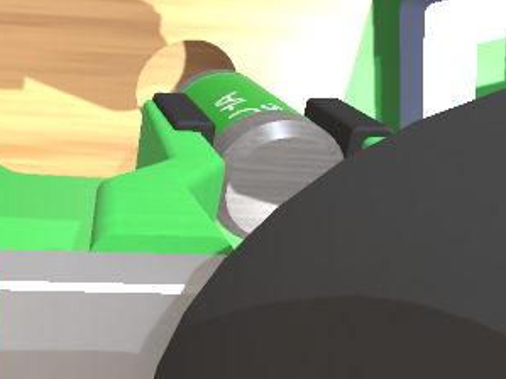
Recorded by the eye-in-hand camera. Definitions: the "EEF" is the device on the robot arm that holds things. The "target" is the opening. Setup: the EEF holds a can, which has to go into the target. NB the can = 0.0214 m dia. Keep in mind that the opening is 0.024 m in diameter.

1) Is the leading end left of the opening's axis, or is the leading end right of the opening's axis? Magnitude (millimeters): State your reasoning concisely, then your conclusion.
Leading end at (210, 116), opening at (186, 89)
Gap along the axis ≈ 16.8 mm
Pushed straight in, it lands at (188, 93)
Its miss has a component of 2.2 px right
Scale that way ≈ 4.2 px/mm
Offset = 2.2 / 4.2 = 0.5 mm
=> Right, 0.5 mm
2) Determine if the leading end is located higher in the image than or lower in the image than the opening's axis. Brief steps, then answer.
Leading end at (210, 116), opening at (186, 89)
Gap along the axis ≈ 16.8 mm
Pushed straight in, it lands at (188, 93)
Its miss has a component of 4.1 px down in the image
Scale that way ≈ 4.1 px/mm
Offset = 4.1 / 4.1 = 1.0 mm
=> Lower
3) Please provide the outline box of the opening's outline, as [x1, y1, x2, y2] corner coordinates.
[136, 39, 237, 137]
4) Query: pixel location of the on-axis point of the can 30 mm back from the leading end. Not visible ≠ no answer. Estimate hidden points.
(267, 174)
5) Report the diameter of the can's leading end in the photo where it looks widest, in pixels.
86 px
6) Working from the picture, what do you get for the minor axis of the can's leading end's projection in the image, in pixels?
74 px
